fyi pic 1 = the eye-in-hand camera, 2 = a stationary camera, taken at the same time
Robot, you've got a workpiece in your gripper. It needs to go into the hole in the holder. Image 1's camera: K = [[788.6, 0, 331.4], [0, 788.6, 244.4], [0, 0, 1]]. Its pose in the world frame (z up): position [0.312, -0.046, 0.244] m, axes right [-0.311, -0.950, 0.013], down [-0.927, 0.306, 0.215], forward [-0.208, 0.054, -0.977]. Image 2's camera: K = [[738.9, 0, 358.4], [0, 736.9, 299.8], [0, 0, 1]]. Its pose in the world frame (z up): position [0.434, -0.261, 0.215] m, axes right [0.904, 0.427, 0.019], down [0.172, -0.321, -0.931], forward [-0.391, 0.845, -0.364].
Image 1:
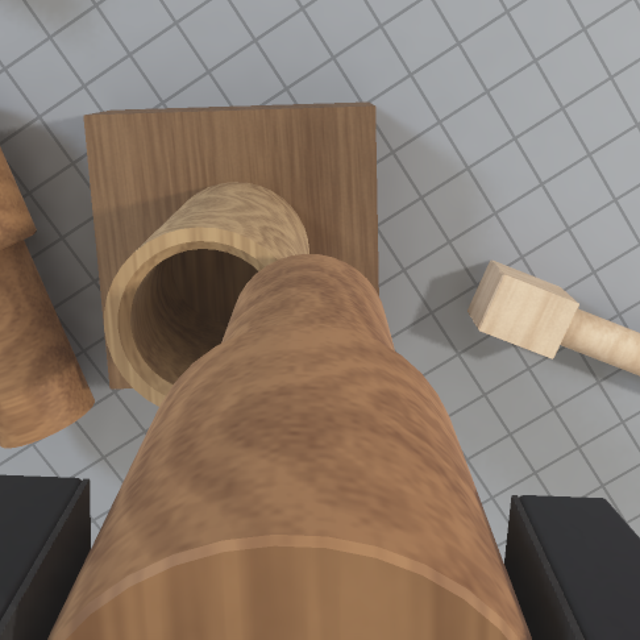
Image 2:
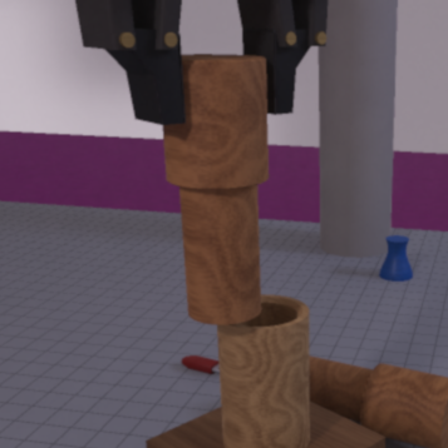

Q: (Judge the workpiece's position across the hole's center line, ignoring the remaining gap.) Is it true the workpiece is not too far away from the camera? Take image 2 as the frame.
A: Yes

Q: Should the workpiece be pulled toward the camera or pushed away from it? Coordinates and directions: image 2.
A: pushed

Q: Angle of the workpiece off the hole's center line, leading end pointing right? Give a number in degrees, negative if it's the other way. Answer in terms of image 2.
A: 0
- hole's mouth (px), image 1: [204, 325]
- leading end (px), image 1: [309, 329]
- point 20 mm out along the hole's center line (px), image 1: [188, 361]
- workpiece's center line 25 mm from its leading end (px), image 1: [306, 378]
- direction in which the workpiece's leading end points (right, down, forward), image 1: [-0.01, -0.21, 0.98]
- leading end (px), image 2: [224, 310]
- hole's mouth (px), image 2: [263, 311]
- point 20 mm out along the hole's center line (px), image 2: [261, 267]
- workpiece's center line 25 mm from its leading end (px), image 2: [222, 252]
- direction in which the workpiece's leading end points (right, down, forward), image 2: [-0.02, 0.93, 0.36]
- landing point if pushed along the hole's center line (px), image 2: [225, 325]
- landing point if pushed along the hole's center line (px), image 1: [309, 318]
